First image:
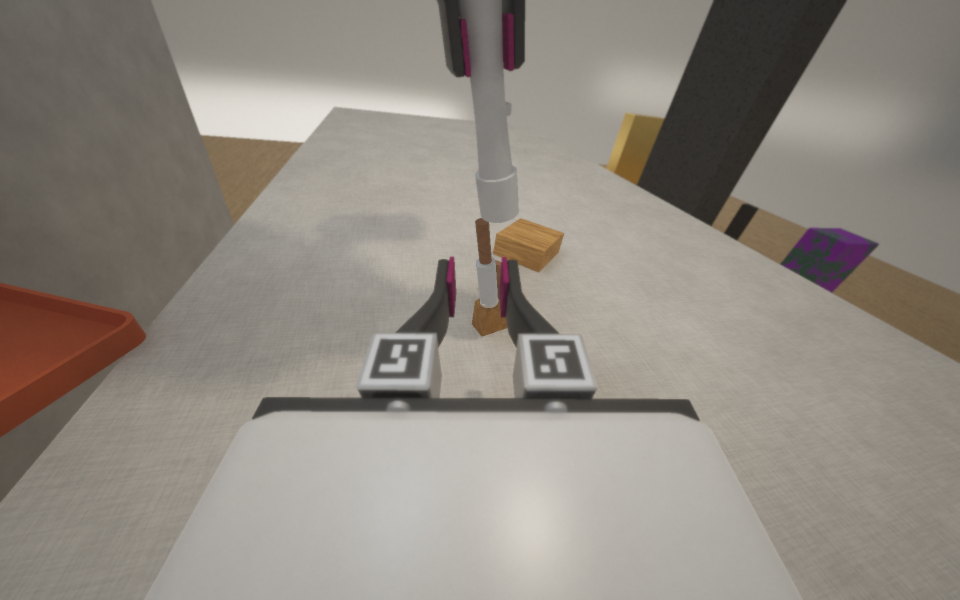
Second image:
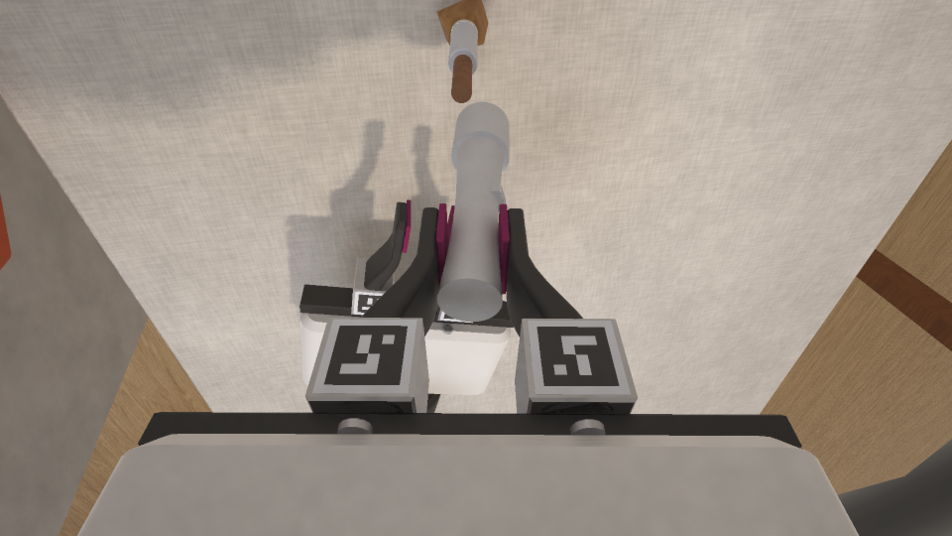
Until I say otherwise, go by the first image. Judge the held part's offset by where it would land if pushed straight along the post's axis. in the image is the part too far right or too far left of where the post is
too far right
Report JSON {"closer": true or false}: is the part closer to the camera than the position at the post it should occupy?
{"closer": true}
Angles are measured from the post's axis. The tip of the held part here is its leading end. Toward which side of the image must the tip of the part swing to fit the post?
Left
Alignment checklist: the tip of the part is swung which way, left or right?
right
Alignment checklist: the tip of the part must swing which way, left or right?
left
